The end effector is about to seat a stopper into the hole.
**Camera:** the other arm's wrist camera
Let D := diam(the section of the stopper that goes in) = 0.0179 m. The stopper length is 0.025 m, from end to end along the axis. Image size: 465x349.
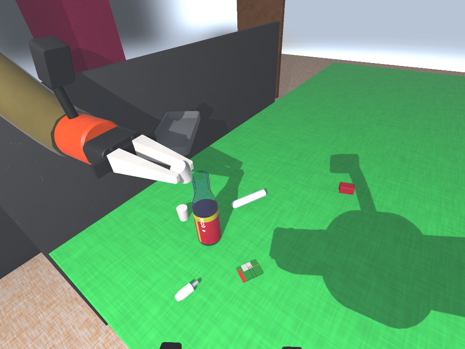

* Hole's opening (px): [199, 175]
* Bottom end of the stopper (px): [186, 178]
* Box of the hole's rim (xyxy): [193, 171, 206, 179]
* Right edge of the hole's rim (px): [206, 174]
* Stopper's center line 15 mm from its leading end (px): [181, 171]
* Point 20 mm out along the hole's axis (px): [197, 163]
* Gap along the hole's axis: 11.5 mm
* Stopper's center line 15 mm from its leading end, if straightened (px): [184, 168]
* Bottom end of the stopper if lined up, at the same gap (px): [198, 168]
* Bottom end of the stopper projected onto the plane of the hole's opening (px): [187, 185]
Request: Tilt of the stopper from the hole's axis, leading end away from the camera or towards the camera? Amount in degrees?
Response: 16° away
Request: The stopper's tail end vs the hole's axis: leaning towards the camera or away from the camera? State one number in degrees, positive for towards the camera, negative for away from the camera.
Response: +16
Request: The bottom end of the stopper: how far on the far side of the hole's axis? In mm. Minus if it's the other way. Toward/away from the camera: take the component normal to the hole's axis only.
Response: -15.6
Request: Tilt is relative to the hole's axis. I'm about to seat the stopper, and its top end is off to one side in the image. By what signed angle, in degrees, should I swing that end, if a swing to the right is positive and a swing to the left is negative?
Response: 15°
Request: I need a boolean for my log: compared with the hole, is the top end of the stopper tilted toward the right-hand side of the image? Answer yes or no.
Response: no
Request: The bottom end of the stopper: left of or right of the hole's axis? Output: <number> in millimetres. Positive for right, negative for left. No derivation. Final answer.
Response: -17.8
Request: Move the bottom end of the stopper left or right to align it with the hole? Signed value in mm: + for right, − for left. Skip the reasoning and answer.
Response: +17.8
